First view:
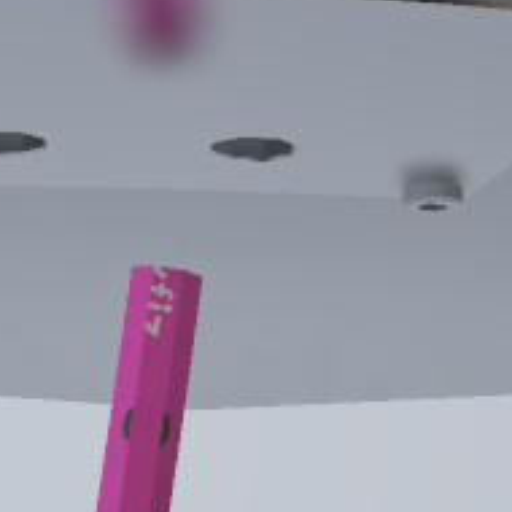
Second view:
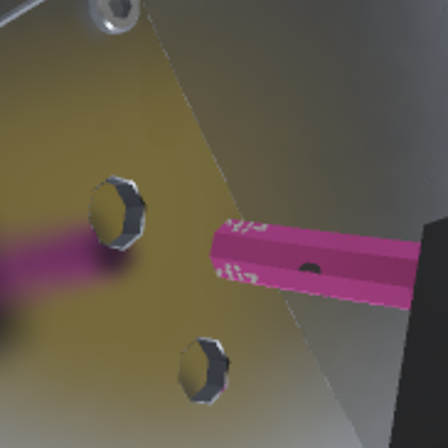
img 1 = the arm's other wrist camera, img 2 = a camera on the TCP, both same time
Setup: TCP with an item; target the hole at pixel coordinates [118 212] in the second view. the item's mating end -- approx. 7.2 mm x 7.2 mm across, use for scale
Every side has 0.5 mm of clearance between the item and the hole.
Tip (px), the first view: (166, 274)
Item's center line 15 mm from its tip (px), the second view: (325, 264)
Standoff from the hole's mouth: 0.0122 m
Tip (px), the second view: (231, 249)
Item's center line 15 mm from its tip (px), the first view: (145, 420)

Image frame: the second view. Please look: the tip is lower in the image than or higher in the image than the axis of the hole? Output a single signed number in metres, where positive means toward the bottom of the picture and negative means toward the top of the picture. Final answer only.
0.0047

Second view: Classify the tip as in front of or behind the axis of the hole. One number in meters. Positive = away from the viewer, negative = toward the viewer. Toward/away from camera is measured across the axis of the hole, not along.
0.0082

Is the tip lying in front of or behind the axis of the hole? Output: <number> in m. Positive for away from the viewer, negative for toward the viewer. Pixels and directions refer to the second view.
0.0082

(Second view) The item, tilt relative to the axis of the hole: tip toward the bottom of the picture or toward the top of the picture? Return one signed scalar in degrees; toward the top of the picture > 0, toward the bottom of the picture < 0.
6

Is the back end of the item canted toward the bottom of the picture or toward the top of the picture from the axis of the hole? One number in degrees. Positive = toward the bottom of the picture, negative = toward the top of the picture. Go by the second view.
6
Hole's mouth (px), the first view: (253, 149)
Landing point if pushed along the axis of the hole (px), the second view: (168, 249)

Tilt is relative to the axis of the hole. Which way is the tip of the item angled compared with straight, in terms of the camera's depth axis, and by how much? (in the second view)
Toward the camera, 3°

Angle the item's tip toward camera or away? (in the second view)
away
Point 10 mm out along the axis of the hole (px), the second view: (168, 211)
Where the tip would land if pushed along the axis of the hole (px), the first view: (166, 158)
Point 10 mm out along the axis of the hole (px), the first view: (254, 247)
